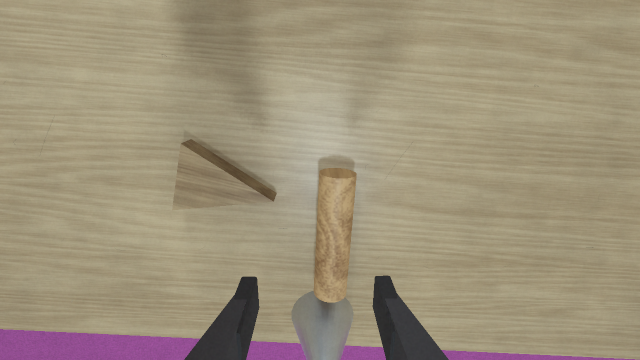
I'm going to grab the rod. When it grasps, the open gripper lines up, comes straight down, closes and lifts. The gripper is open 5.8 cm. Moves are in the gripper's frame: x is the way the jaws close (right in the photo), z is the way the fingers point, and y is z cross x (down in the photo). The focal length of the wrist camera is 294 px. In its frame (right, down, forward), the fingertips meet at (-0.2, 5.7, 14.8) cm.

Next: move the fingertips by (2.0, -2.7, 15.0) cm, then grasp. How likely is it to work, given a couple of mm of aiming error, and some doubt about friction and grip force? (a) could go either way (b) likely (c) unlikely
a

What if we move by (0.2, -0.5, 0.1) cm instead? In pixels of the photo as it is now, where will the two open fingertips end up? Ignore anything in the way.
(262, 283) and (377, 282)

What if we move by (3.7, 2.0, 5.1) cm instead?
(327, 266) and (411, 265)
